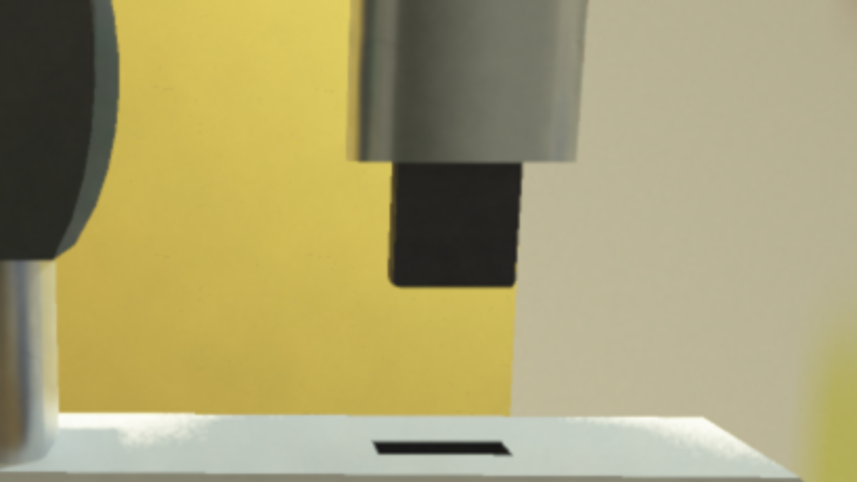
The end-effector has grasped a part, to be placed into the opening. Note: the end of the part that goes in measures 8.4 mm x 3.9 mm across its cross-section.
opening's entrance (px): (440, 447)
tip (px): (450, 285)
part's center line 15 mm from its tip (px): (461, 56)
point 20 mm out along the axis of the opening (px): (455, 158)
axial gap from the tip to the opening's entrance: 11.5 mm
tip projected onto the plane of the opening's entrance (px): (442, 447)
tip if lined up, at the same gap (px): (449, 285)
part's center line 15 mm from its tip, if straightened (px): (461, 56)

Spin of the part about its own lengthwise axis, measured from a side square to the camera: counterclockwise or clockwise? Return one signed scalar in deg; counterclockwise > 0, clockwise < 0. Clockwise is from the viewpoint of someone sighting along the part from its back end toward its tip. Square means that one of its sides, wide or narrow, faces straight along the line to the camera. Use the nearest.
8

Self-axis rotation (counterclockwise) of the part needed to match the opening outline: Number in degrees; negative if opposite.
0

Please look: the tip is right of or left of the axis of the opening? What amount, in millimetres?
right, 0.1 mm
